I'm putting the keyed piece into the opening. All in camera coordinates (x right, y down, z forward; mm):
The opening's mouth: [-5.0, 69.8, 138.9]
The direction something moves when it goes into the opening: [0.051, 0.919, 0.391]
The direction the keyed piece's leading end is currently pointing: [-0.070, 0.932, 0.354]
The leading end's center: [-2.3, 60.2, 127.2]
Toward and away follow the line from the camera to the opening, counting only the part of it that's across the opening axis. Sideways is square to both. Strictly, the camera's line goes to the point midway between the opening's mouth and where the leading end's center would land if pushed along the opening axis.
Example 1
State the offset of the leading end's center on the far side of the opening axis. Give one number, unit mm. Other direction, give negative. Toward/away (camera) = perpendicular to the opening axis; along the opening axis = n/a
-7

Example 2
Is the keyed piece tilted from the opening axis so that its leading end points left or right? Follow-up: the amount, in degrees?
7.1 degrees left

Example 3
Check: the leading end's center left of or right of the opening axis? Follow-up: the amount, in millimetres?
3 mm right

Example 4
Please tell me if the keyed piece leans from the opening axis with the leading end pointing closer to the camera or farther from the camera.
Closer
